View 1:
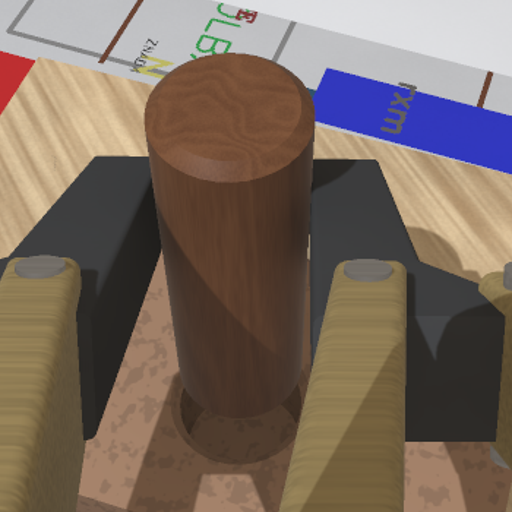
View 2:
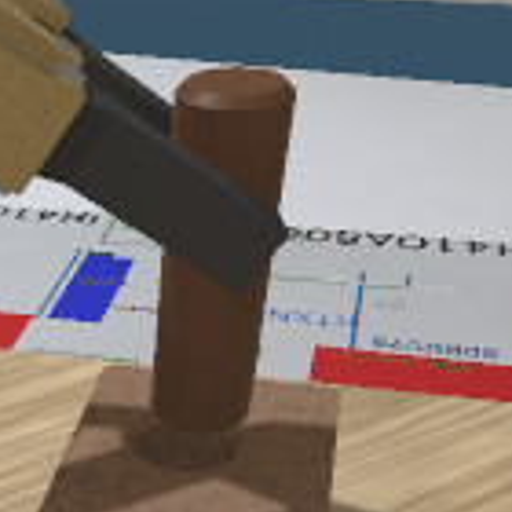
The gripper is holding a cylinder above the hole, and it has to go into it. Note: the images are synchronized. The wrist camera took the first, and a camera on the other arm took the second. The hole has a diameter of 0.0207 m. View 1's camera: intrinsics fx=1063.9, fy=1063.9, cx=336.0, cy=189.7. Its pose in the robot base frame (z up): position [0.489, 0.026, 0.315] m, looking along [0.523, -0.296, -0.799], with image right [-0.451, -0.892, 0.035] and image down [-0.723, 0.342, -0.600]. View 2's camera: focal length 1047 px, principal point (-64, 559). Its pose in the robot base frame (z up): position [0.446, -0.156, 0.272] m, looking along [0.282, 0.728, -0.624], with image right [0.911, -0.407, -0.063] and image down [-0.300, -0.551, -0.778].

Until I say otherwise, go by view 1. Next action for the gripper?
Shift the cylinder 2.4 mm toward the camera. Then slide it straight in.
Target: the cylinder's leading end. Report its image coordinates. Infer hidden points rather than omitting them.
(241, 366)
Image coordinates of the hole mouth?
(240, 398)
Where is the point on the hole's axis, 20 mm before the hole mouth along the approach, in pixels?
(235, 341)
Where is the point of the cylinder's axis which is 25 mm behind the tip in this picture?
(237, 287)
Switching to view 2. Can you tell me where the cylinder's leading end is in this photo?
(199, 412)
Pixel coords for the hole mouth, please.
(184, 440)
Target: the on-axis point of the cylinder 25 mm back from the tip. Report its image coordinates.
(211, 301)
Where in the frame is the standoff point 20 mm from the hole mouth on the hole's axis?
(192, 356)
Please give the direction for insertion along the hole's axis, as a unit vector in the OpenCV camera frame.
[0.06, 0.78, 0.62]
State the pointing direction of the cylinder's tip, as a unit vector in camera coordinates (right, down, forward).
[0.06, 0.77, 0.64]
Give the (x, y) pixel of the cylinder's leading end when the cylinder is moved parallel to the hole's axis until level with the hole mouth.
(196, 440)
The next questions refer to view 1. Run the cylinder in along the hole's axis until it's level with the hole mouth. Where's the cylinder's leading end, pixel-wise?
(242, 385)
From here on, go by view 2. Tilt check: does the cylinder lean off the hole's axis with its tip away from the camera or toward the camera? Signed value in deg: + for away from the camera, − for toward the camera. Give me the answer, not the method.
1
